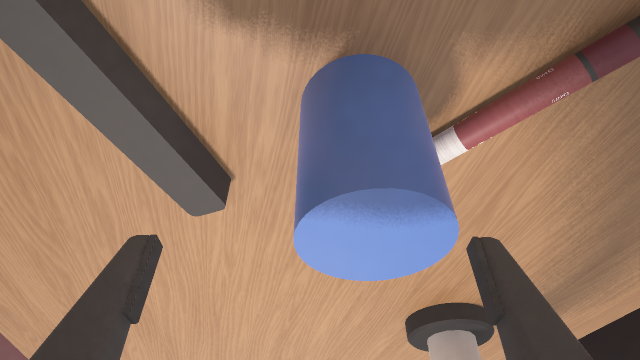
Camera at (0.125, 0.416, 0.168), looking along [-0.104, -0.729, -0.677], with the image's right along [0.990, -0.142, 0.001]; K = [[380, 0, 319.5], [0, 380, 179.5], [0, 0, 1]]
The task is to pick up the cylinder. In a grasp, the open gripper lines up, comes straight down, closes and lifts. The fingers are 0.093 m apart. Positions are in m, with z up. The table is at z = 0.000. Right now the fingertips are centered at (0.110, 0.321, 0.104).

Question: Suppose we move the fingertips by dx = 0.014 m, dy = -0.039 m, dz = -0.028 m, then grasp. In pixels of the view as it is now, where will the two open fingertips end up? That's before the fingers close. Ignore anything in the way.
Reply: (252, 233) and (472, 235)

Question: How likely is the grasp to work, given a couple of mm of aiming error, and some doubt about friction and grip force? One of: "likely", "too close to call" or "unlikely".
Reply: likely

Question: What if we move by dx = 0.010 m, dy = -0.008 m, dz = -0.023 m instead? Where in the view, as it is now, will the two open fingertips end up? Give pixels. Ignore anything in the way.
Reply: (214, 196) and (476, 198)

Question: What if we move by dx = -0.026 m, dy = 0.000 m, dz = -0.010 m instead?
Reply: (94, 219) and (379, 221)

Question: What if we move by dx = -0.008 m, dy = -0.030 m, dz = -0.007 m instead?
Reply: (181, 270) and (430, 272)

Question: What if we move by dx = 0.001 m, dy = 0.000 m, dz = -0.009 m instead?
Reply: (171, 214) and (463, 217)

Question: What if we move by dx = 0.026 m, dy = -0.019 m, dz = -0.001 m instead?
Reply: (262, 263) and (541, 264)

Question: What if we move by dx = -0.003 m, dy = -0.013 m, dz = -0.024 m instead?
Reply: (187, 205) and (439, 207)

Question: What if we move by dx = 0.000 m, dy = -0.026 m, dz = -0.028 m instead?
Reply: (209, 218) and (441, 219)

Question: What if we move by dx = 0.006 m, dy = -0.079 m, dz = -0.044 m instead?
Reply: (262, 251) and (437, 252)
